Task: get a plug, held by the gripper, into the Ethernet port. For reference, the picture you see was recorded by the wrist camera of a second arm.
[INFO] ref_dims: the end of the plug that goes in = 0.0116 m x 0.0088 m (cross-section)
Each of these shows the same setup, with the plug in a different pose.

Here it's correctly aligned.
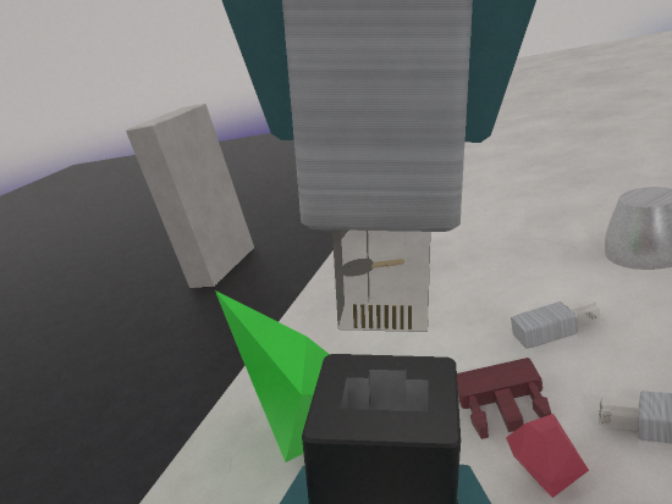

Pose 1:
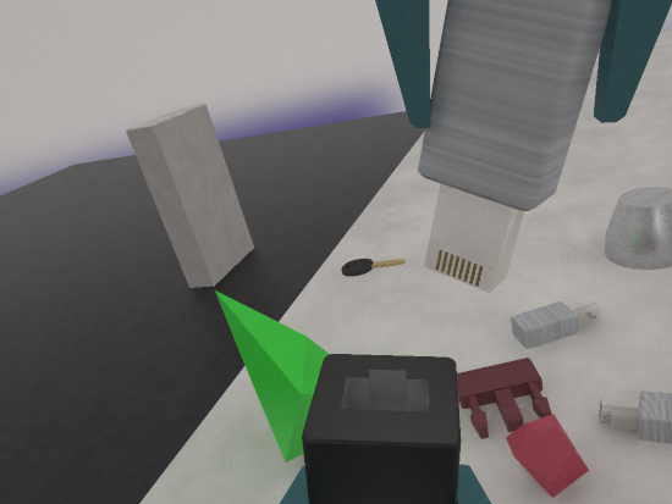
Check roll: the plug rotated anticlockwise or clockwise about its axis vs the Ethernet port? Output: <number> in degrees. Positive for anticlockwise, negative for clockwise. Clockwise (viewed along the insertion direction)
-28

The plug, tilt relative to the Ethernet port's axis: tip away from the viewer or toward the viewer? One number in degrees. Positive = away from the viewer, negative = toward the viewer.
1
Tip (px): [464, 273]

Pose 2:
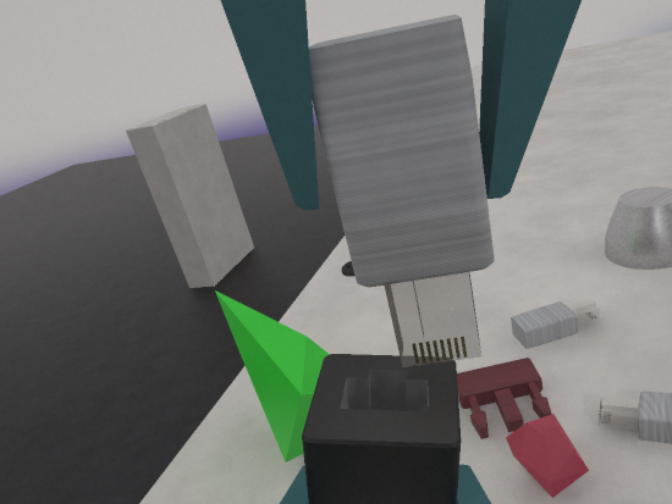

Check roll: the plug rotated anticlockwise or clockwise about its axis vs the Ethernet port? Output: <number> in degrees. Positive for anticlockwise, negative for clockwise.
2

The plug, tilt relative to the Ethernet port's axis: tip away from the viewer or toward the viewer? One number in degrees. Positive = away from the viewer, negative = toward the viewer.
-1
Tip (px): [441, 350]

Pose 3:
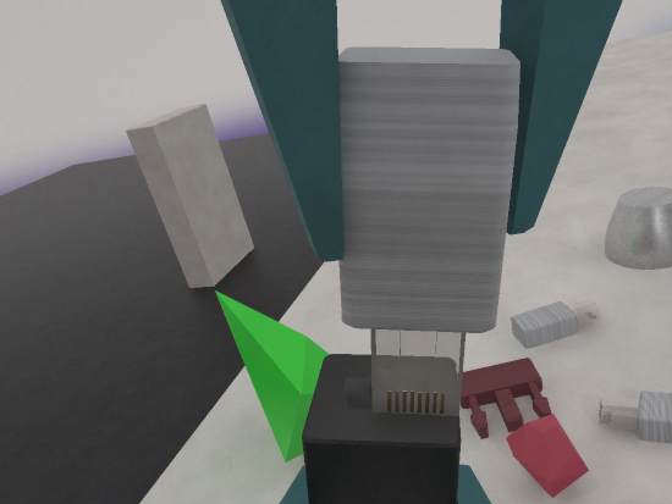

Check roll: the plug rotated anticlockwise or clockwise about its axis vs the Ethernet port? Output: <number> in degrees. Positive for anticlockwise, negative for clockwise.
0

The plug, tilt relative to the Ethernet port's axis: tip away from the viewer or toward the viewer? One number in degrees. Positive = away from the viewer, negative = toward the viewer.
1
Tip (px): [416, 399]

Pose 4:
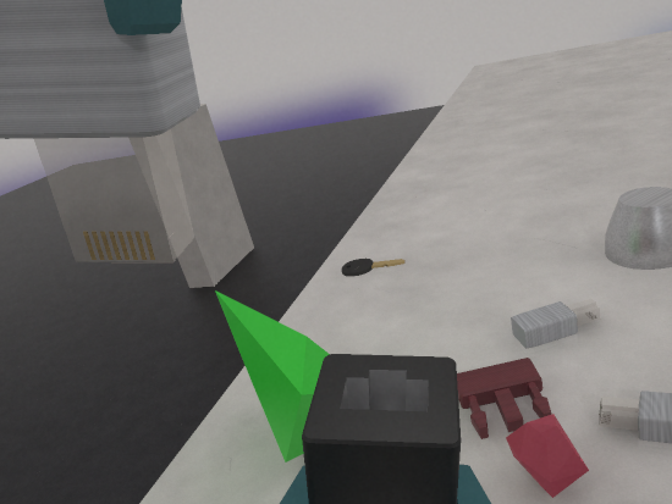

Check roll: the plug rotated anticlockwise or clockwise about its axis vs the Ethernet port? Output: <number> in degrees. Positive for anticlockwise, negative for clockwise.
-1

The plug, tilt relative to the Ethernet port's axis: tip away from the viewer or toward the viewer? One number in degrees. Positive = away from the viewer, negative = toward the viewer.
1
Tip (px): [137, 251]

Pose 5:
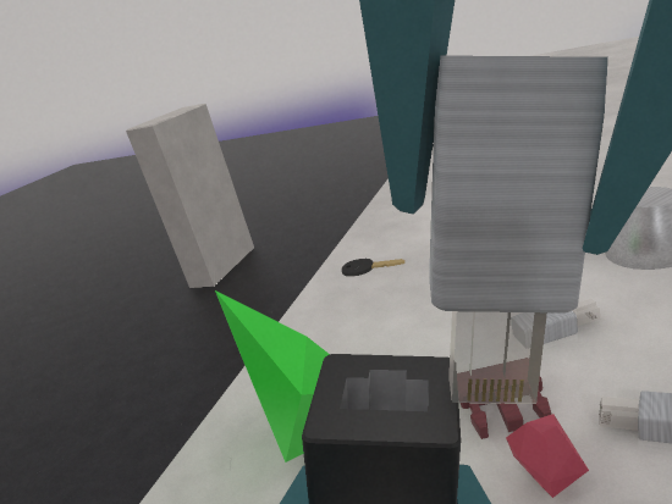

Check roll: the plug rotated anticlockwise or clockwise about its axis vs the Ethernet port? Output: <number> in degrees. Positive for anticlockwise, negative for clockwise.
2

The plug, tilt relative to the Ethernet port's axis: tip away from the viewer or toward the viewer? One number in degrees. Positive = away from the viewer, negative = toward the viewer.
-6
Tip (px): [490, 391]

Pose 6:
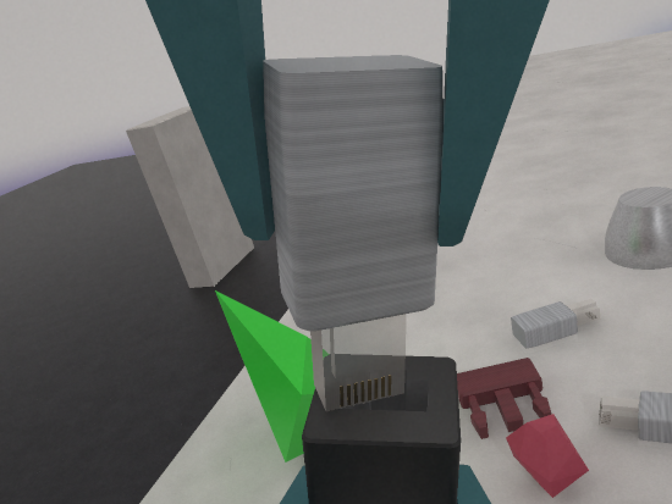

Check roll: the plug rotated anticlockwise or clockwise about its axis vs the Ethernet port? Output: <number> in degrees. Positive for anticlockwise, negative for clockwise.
25

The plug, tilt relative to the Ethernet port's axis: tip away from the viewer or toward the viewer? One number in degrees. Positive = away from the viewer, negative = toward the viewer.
0
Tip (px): [358, 390]

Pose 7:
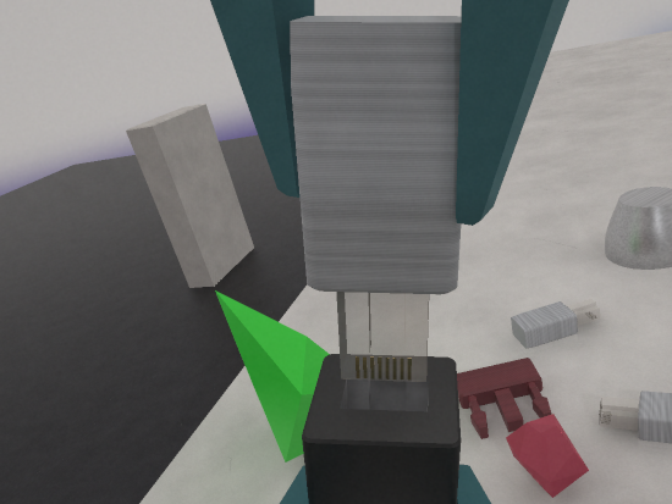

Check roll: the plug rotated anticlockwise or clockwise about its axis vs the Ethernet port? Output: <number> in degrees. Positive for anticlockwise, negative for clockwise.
0

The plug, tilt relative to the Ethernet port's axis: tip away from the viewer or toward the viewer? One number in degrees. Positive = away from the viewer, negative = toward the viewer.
0
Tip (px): [385, 367]
